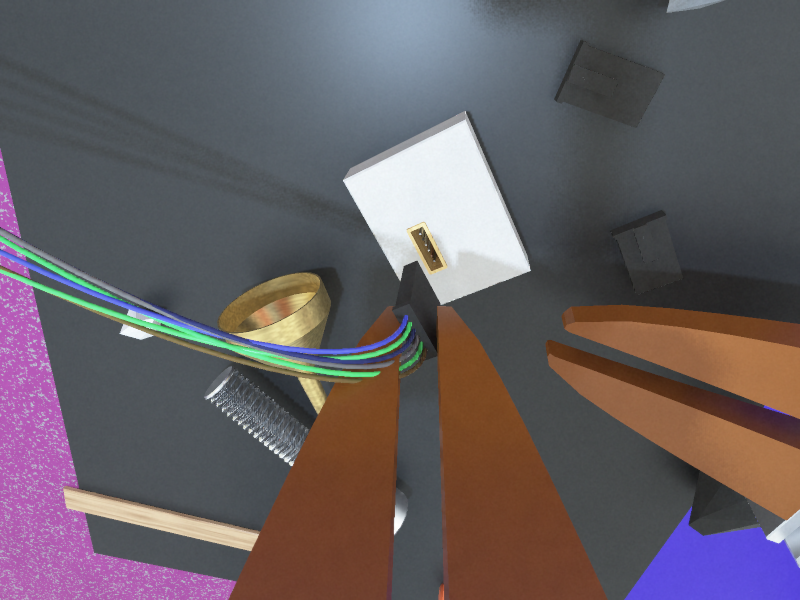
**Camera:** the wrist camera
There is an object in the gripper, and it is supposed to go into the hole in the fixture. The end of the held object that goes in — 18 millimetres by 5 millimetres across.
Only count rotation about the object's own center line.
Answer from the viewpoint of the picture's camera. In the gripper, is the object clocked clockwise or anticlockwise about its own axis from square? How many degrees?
anticlockwise, 26 degrees
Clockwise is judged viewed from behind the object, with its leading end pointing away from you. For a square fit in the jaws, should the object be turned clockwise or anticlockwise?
clockwise
